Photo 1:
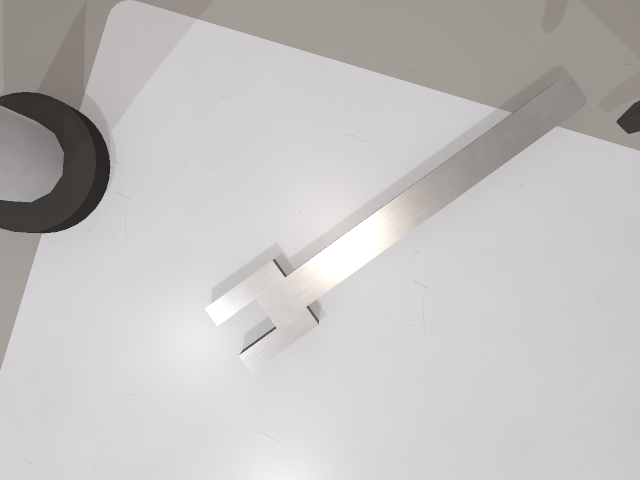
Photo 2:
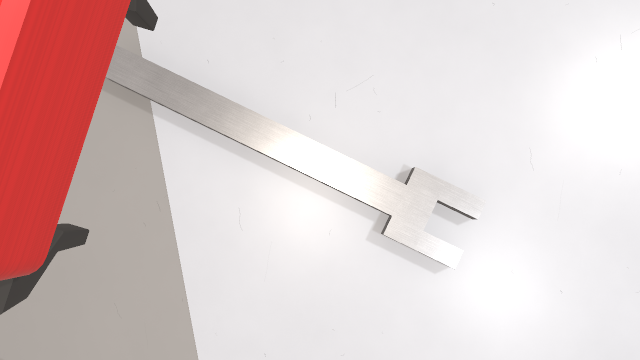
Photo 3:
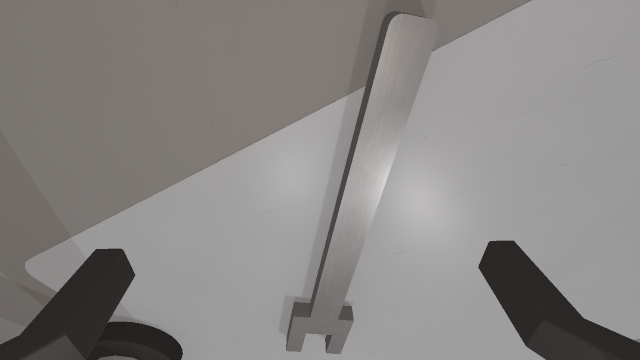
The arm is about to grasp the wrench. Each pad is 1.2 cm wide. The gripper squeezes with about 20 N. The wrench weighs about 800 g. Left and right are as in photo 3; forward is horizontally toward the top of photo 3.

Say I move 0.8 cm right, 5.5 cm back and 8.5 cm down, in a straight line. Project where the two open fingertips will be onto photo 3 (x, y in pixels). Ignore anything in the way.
[238, 218] and [406, 215]

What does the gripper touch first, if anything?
Nothing

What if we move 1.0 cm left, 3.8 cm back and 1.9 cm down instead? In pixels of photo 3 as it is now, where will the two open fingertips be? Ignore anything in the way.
[159, 291] and [413, 284]

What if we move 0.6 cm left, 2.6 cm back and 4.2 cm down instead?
[180, 231] and [410, 227]

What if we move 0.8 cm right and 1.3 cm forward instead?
[141, 228] and [522, 221]

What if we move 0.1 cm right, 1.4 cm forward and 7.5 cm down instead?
[197, 121] and [419, 120]
